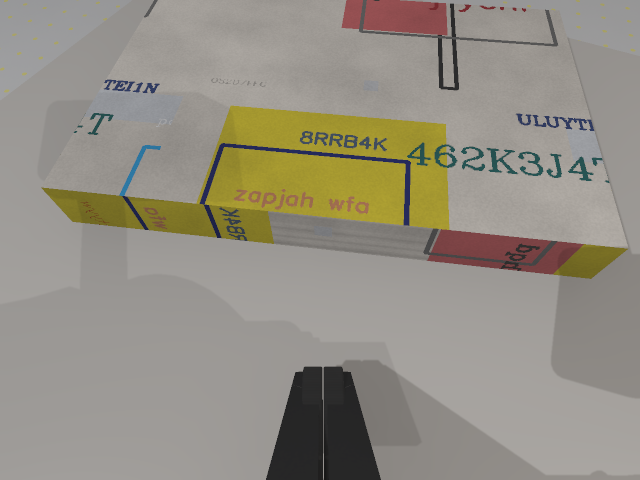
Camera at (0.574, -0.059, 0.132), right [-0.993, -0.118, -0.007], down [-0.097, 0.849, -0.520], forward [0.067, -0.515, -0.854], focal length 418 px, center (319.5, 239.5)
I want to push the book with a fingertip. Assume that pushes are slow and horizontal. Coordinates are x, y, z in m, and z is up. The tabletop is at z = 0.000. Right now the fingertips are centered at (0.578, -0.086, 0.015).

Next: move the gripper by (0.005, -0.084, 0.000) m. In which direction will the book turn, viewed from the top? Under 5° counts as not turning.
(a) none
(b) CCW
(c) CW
a

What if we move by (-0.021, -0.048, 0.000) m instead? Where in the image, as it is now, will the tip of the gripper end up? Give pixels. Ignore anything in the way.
(404, 235)
